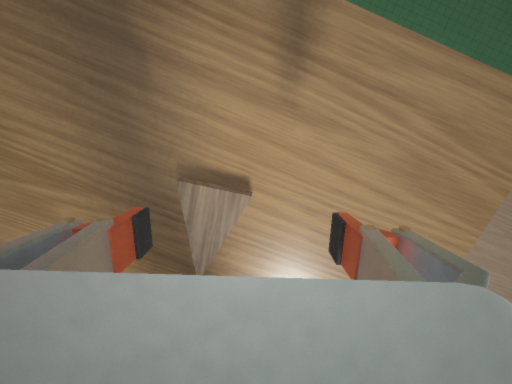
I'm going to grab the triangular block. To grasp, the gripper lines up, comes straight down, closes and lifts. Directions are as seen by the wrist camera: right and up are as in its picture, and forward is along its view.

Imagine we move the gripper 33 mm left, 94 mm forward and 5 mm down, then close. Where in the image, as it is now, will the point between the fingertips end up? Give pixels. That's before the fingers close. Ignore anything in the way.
(212, 219)

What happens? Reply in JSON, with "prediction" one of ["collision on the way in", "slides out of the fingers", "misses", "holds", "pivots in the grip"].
{"prediction": "holds"}

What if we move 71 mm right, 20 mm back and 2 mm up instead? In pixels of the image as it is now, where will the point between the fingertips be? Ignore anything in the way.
(384, 231)

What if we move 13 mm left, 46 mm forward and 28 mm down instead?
(226, 257)
